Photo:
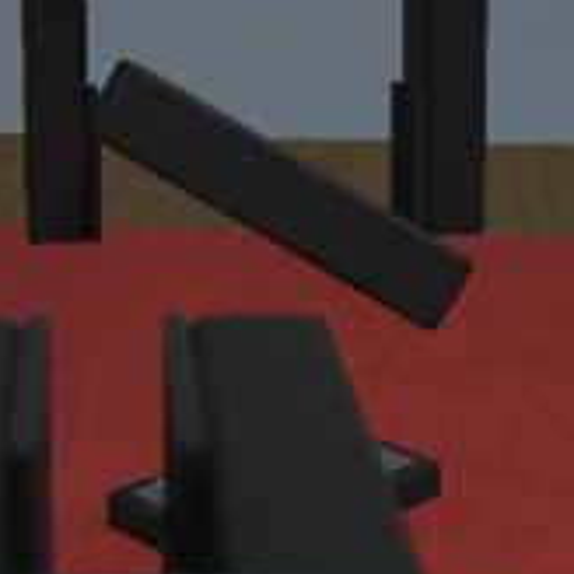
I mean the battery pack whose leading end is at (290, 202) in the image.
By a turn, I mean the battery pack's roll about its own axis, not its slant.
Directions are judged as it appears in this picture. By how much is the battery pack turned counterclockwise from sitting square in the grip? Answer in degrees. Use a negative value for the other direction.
-31
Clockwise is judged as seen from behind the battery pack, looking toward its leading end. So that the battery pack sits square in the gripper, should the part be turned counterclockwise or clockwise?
clockwise
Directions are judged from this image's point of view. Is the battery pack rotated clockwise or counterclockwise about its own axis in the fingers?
clockwise
